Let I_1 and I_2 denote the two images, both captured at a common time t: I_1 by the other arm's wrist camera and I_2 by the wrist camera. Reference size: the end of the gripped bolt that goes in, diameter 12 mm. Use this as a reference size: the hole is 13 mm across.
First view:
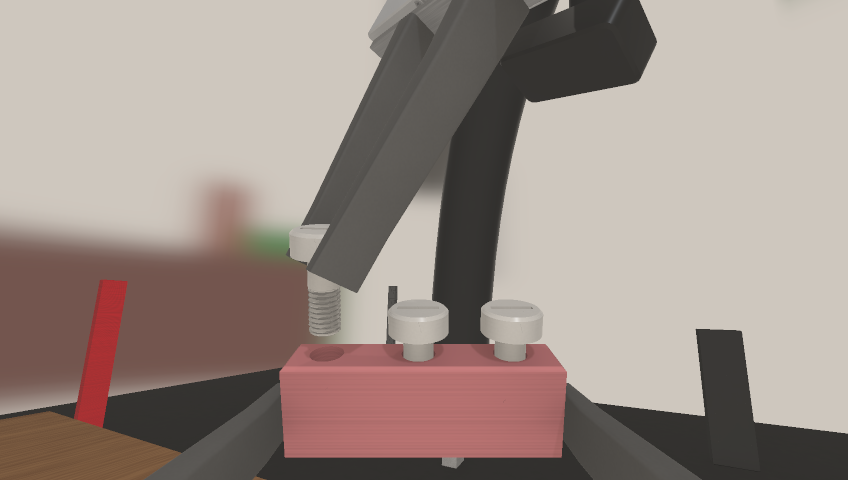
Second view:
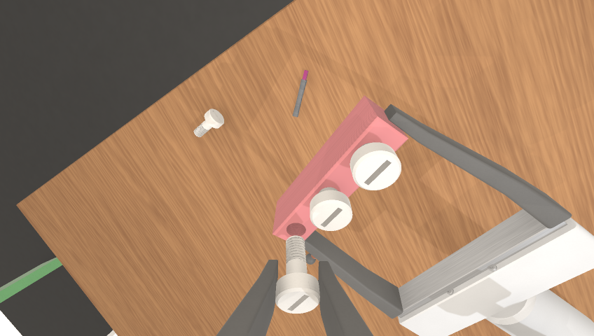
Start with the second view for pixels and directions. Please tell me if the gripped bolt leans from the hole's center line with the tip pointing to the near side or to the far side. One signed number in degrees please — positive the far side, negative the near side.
0
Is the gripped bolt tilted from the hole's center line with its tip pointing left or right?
Left
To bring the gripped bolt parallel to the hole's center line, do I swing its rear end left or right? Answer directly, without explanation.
Left
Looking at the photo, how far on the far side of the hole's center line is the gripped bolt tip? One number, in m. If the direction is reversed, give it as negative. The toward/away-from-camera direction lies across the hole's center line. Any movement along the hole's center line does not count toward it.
0.0002
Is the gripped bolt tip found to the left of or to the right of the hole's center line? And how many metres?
0.0003 m left
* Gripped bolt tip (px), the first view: [325, 329]
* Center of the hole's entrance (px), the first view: [327, 353]
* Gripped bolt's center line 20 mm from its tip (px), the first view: [324, 279]
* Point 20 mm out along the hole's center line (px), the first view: [324, 303]
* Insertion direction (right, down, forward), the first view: [0.00, 0.99, 0.15]
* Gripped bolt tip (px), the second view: [295, 241]
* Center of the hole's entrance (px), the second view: [296, 229]
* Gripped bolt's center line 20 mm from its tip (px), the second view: [296, 269]
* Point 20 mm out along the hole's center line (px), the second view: [295, 255]
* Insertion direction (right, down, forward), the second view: [0.03, -0.55, 0.84]
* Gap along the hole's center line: 0.0095 m
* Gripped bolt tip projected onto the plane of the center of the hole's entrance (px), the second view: [295, 230]
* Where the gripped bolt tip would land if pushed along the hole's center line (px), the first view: [326, 353]
